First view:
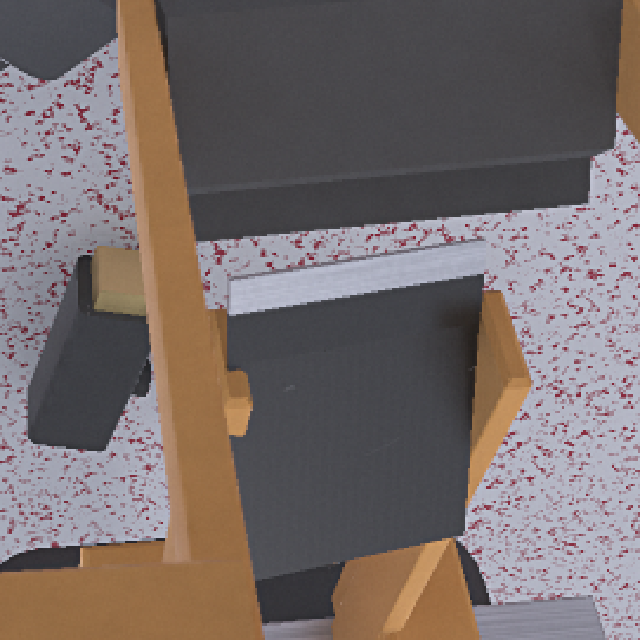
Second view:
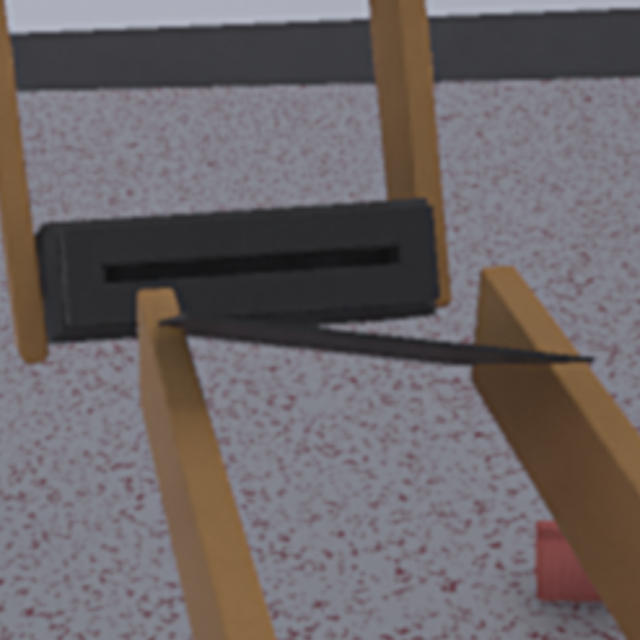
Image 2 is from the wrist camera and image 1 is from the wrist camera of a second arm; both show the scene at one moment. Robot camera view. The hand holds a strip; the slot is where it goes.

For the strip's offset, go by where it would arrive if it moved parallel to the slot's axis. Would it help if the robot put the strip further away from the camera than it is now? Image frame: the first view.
No

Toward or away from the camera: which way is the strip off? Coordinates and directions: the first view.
Away from the camera

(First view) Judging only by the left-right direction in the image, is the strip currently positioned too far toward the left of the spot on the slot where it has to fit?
Yes

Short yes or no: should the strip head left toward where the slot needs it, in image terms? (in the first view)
No

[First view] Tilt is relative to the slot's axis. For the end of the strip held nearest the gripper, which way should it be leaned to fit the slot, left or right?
right
